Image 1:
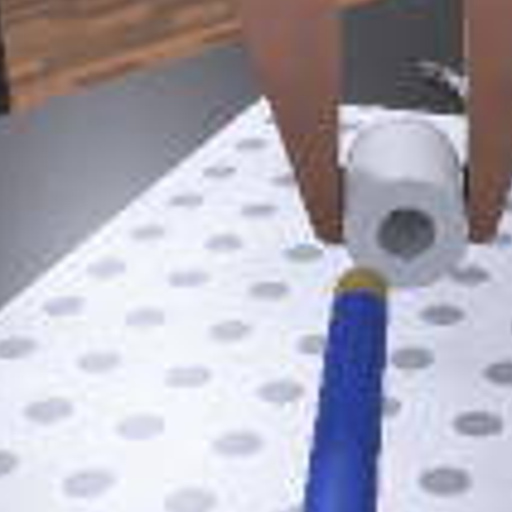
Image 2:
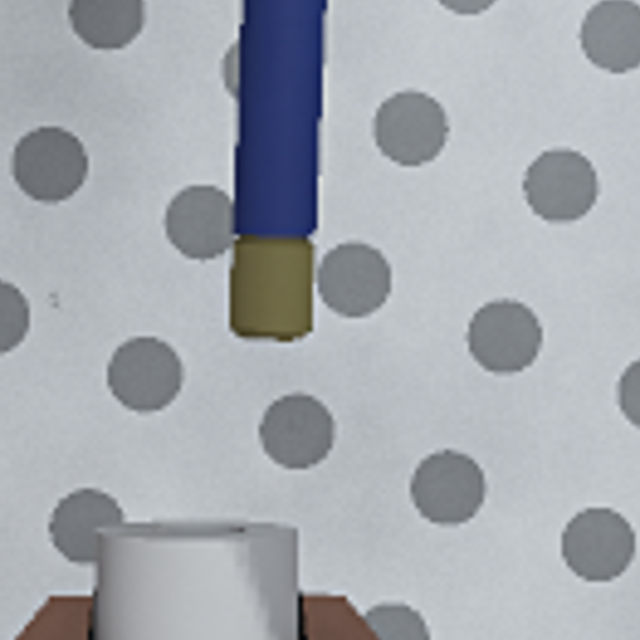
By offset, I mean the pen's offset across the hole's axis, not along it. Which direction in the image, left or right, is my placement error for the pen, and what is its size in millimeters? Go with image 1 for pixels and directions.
Left, 7.7 mm
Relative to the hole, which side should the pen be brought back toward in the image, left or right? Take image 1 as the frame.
Right
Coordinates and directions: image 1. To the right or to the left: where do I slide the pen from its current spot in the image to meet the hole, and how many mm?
To the right, 7.7 mm
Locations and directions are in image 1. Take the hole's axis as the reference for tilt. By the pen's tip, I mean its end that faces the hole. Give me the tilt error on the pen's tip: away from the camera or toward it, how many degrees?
Away from the camera, 5.9°
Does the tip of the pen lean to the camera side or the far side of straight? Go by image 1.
It leans to the far side, by 5.9°.
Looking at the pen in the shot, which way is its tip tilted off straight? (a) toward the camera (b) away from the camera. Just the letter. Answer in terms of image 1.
b
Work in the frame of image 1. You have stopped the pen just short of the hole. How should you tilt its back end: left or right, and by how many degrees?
Right, 2.0°
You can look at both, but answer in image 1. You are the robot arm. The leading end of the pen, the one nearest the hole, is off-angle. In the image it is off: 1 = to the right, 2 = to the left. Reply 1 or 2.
1
